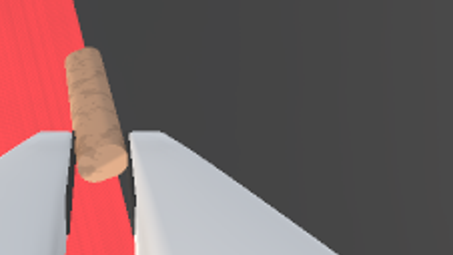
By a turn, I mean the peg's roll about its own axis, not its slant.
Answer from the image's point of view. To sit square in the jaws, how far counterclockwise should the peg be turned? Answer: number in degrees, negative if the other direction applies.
-19
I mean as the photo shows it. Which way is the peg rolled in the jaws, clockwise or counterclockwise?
Counterclockwise
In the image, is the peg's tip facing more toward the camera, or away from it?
Away
